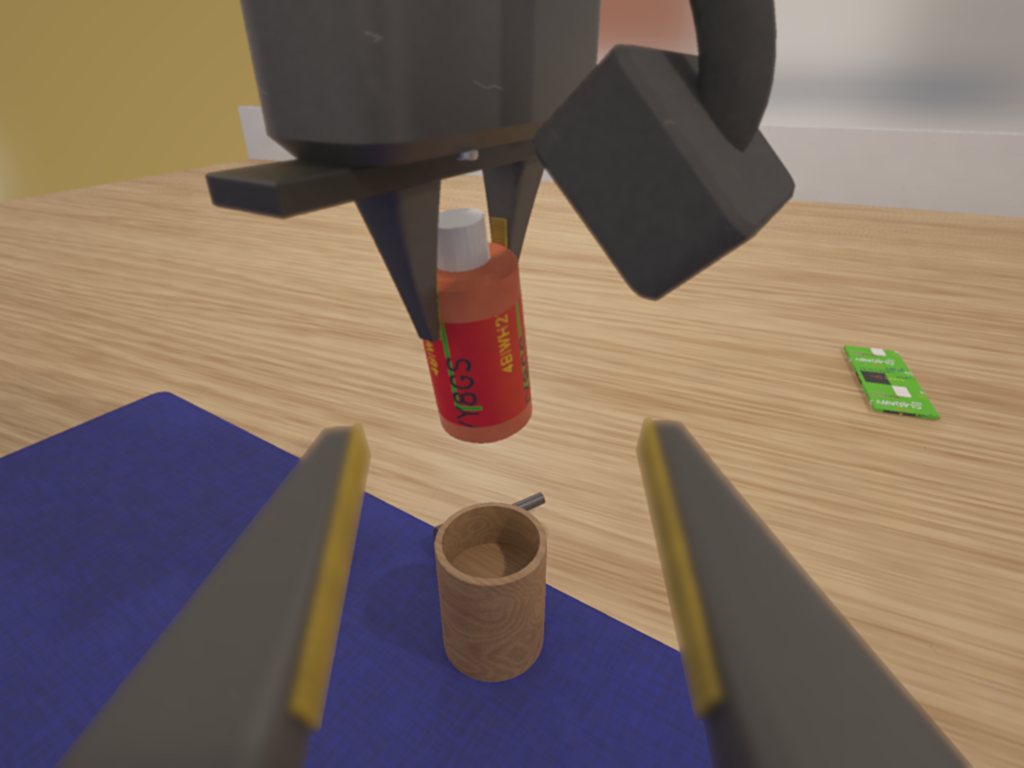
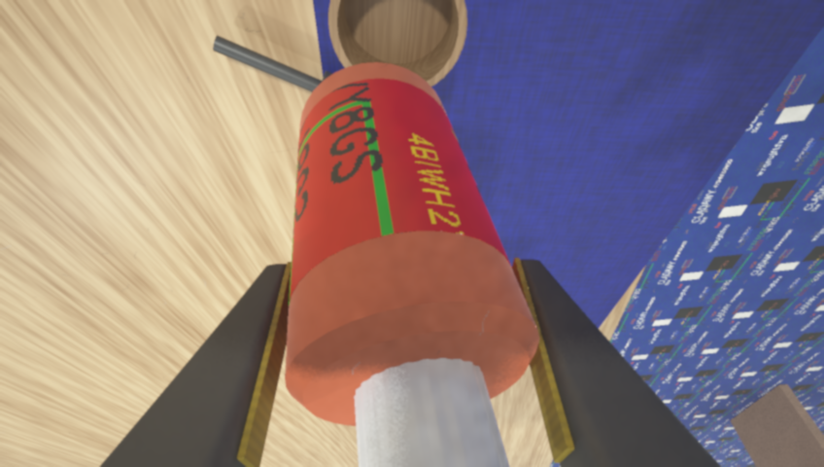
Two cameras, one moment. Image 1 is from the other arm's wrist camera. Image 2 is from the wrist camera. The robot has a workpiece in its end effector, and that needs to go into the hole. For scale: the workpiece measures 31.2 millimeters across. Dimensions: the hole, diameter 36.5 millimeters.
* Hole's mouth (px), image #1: (491, 539)
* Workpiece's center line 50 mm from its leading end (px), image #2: (410, 338)
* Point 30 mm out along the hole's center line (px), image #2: (398, 72)
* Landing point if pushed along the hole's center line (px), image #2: (380, 44)
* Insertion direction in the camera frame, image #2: [-0.03, -0.72, 0.69]

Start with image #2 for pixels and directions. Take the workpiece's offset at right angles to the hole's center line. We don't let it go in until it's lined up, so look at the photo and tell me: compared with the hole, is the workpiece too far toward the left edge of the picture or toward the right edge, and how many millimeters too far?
Toward the left edge, 5 mm

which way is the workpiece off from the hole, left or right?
left
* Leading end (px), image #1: (487, 416)

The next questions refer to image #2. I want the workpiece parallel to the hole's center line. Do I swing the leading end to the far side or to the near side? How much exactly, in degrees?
Far side, 1 degree

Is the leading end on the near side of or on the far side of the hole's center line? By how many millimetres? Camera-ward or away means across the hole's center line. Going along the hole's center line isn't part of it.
Far side, 4 mm

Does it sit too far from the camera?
Yes.
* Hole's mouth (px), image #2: (398, 30)
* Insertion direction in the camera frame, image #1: [0.00, 0.87, 0.49]

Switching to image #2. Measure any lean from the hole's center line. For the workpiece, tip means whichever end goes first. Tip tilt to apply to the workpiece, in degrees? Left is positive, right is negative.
-8°

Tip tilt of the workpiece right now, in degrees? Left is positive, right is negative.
+8°
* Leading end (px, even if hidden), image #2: (374, 130)
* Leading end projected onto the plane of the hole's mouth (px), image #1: (490, 526)
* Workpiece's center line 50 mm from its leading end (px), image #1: (465, 281)
